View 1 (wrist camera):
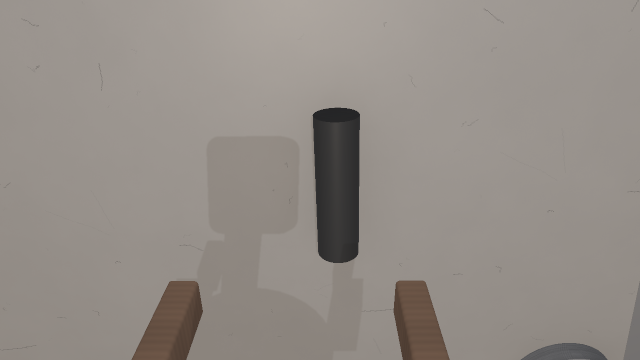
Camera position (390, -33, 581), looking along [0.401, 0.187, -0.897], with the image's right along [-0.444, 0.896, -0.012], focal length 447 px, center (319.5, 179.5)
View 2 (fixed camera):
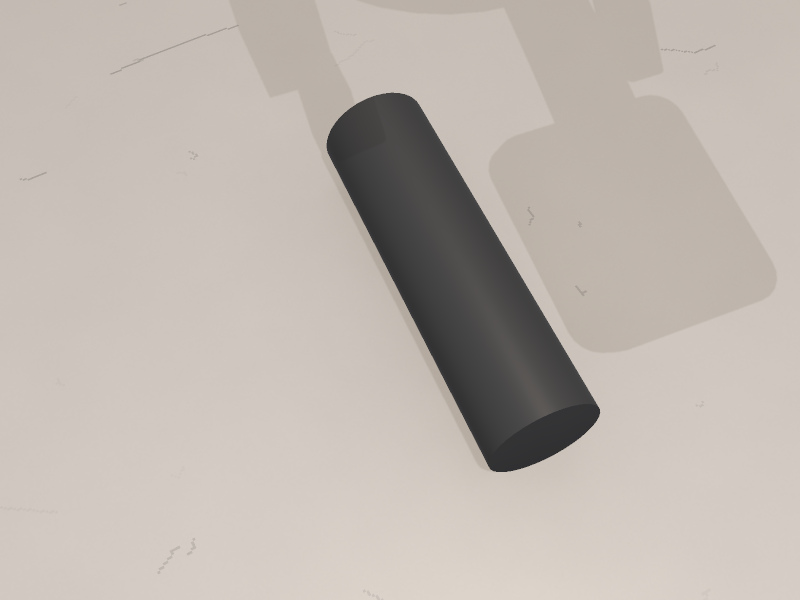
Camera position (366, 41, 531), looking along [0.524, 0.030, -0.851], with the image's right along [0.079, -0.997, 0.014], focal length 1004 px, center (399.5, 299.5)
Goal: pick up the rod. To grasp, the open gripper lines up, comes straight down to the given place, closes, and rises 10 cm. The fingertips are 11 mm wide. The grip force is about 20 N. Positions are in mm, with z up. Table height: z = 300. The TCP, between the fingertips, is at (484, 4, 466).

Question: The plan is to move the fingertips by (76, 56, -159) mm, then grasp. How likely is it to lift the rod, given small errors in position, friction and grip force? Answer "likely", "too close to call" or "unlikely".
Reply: too close to call

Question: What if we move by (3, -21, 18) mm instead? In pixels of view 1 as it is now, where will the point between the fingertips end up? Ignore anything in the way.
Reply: (223, 320)

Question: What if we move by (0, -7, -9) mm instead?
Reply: (281, 273)

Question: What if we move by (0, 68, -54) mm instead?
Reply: (434, 270)

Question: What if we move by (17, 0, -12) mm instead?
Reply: (279, 306)

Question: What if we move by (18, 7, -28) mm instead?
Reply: (298, 288)

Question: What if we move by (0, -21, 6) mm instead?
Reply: (236, 286)

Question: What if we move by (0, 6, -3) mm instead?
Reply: (312, 296)
